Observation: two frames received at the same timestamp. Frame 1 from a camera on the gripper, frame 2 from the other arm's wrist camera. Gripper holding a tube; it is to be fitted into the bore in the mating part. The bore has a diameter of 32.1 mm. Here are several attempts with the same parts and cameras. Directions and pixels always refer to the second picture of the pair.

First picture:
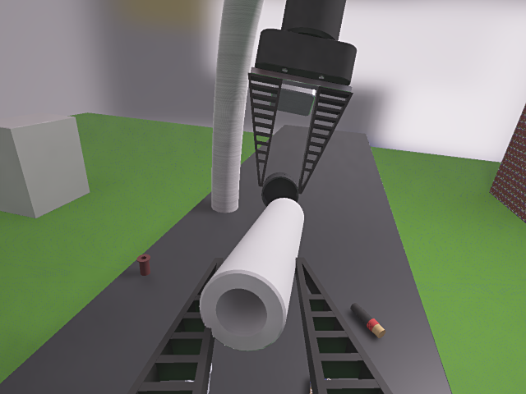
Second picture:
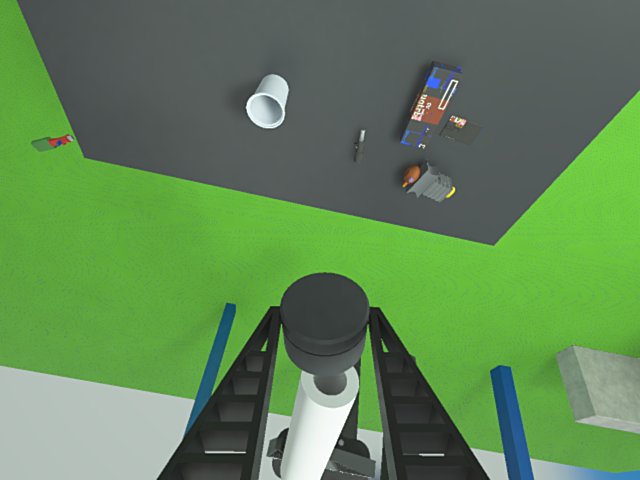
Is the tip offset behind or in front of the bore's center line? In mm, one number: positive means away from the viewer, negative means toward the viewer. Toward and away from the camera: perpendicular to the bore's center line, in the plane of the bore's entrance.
6
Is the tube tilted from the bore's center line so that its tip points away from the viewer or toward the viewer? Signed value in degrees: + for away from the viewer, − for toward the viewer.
3
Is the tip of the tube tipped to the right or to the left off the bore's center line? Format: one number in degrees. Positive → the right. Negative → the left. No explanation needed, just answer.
9

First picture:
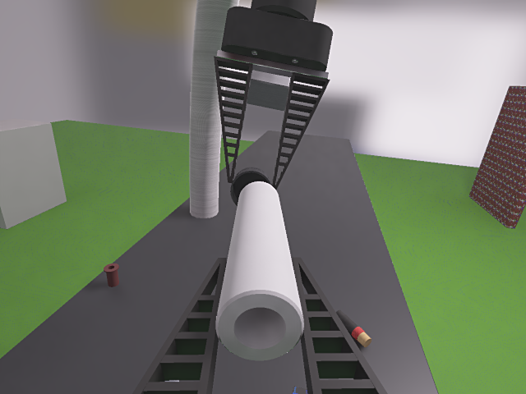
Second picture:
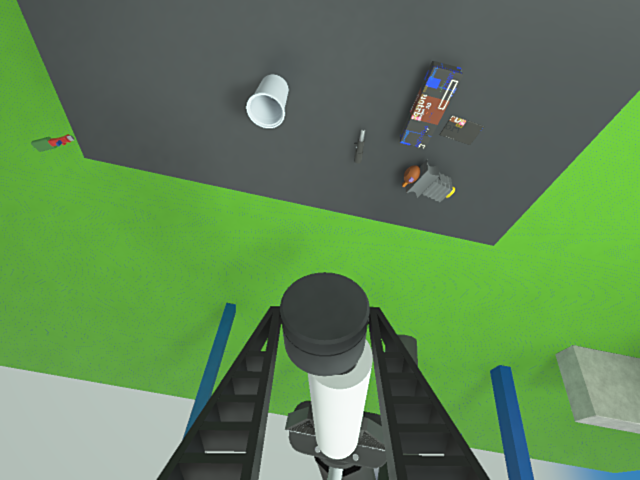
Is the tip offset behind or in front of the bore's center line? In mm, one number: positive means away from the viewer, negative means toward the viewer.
2
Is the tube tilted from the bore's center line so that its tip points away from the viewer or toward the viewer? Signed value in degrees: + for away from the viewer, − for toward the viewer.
-5
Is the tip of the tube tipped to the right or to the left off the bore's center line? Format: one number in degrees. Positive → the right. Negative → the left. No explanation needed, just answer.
-1

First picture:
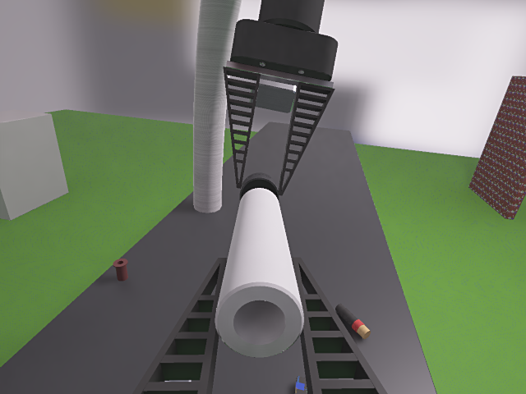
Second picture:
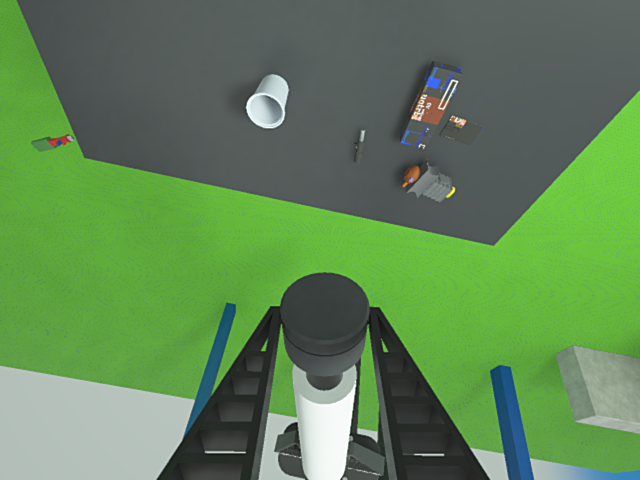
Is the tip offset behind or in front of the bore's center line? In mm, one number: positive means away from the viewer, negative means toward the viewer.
0
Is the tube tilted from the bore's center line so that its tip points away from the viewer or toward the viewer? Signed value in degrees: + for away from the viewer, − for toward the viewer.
0
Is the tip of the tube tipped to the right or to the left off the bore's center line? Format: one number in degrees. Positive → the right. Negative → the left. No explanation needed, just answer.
0

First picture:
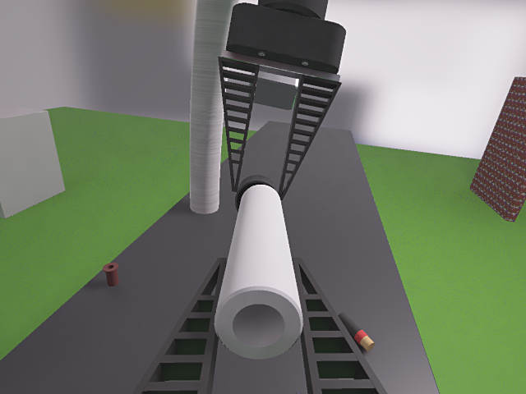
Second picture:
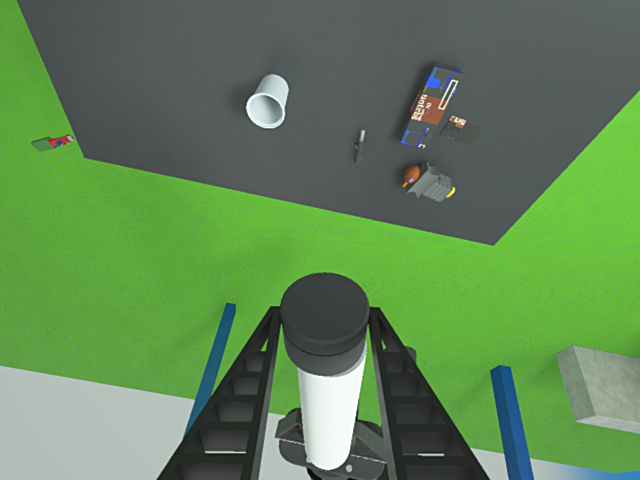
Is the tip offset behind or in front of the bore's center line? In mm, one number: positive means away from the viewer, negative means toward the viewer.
0
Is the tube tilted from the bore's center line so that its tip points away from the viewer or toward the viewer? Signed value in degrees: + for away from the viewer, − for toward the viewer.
-2
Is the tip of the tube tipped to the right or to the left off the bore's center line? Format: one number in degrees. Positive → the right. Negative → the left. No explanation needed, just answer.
0

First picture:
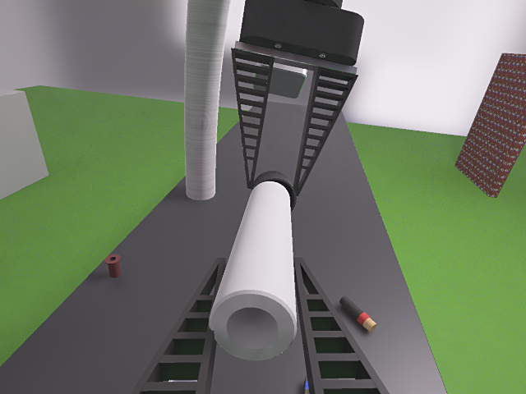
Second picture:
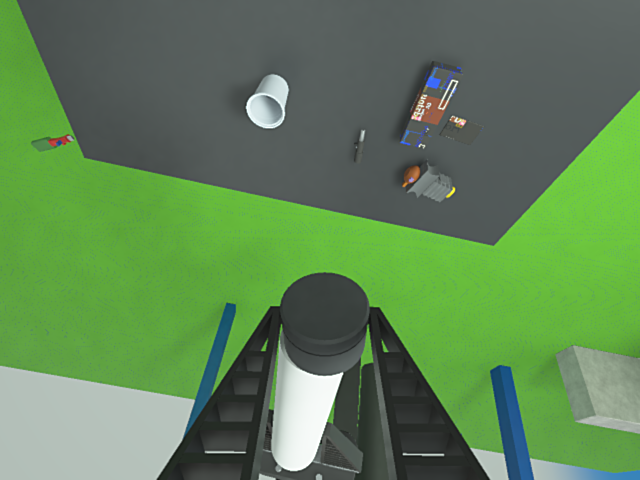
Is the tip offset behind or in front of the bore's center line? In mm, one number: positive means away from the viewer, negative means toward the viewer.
1
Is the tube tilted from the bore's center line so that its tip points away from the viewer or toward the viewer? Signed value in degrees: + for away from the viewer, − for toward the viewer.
-1
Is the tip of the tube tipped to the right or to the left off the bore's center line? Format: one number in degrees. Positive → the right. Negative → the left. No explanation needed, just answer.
7

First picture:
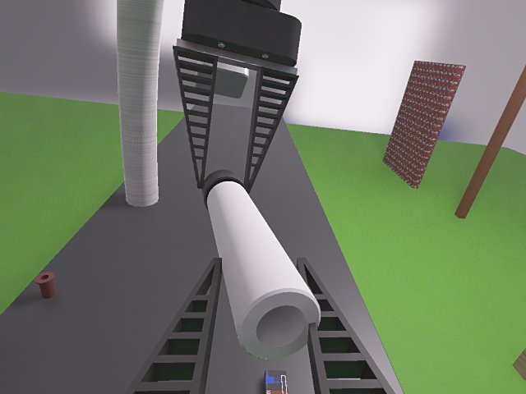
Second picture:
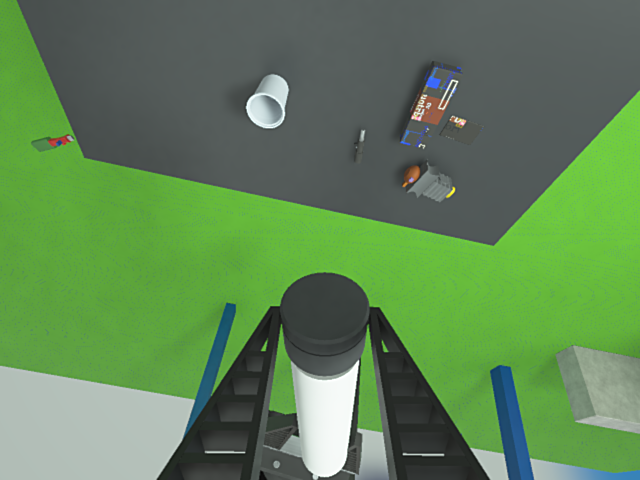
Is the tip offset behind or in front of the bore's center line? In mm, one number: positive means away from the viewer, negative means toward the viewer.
0
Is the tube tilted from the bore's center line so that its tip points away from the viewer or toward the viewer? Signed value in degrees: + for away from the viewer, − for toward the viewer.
0
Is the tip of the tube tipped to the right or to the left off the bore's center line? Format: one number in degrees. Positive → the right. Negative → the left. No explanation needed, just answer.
0
